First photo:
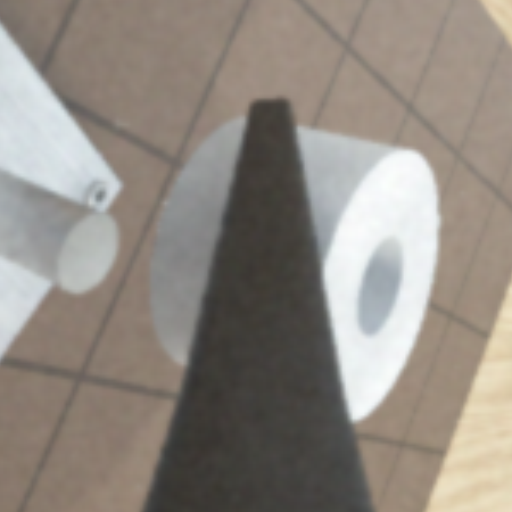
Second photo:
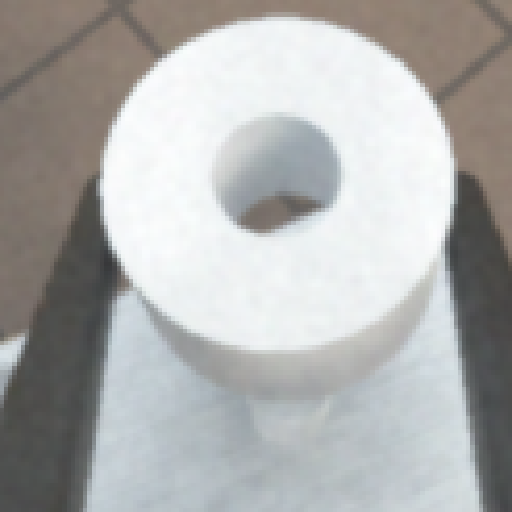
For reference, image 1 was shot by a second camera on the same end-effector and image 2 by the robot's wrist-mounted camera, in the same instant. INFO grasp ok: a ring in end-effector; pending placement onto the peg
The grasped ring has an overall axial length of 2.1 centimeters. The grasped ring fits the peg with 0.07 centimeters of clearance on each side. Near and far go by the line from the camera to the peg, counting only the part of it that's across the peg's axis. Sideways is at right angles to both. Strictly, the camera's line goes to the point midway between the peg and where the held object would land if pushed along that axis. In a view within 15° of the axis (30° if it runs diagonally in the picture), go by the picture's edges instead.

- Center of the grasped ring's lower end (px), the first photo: (227, 240)
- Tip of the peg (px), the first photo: (89, 252)
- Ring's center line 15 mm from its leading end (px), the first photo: (334, 272)
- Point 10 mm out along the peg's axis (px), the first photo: (149, 280)
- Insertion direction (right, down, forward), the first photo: [-0.81, -0.24, 0.53]
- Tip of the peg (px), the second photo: (288, 370)
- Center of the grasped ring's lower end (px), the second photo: (286, 247)
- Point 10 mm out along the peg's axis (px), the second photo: (289, 355)
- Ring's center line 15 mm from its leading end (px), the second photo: (279, 197)
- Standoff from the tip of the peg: 14 mm
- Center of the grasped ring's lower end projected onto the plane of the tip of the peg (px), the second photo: (286, 275)
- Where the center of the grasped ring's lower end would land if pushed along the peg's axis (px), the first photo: (144, 206)
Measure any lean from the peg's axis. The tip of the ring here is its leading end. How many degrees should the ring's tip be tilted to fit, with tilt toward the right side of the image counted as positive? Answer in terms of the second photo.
-3°
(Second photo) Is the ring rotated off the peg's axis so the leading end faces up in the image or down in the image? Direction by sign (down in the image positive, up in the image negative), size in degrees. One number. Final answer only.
5
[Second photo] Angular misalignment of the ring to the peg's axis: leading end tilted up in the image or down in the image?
Down
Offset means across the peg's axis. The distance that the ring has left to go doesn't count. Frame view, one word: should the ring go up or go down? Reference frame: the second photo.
down
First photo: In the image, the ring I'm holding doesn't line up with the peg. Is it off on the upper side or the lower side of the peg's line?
upper
